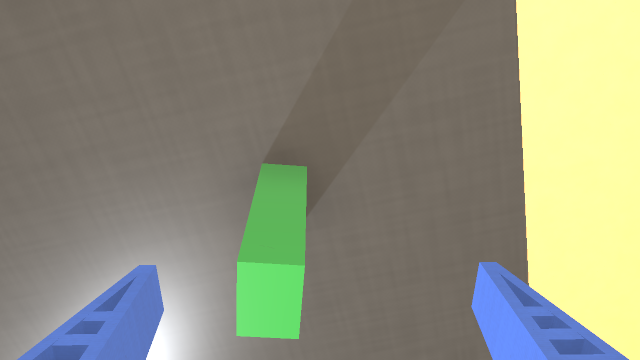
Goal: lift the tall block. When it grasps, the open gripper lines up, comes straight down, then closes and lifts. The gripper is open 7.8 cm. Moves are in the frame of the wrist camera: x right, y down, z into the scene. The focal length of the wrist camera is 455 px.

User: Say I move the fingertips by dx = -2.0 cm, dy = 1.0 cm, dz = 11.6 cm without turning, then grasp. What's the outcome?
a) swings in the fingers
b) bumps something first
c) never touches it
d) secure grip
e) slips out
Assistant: d

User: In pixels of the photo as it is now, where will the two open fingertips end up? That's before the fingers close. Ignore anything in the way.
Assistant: (201, 253) and (356, 252)
